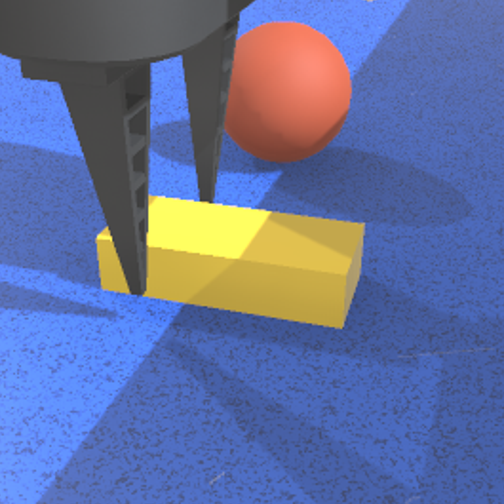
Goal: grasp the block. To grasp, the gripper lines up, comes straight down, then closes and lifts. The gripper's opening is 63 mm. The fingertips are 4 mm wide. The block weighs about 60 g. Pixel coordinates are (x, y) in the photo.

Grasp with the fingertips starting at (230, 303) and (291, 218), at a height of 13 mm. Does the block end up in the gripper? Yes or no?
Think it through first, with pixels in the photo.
Way in: clear.
The fingers overlap it by 8 mm from their tips.
Width at the pads: 36 mm
Once gripped, the pads press on it head-on.
Weight: about 60 g
Center of mass: (233, 256), 12 mm horizontally from the middle of where it's gripped
The pads can hold that.
Answer: Yes
